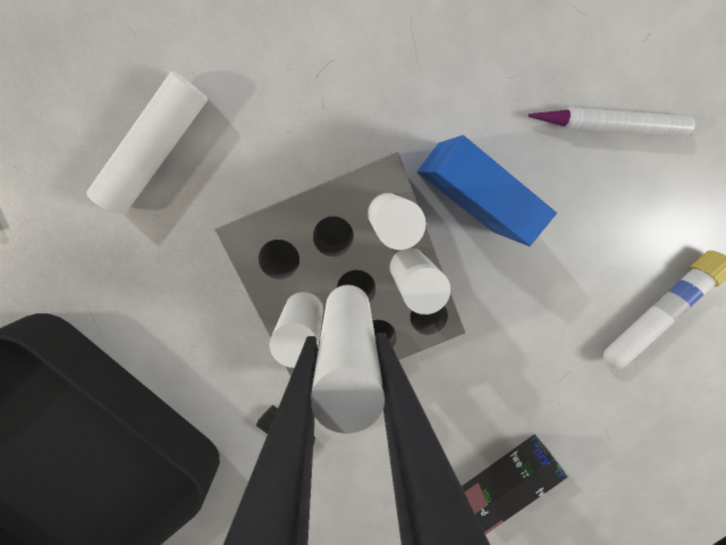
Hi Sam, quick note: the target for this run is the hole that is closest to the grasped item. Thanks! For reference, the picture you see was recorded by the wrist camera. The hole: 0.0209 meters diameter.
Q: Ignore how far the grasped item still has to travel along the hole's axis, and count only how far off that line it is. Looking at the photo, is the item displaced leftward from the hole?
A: Yes
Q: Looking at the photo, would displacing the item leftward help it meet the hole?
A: No
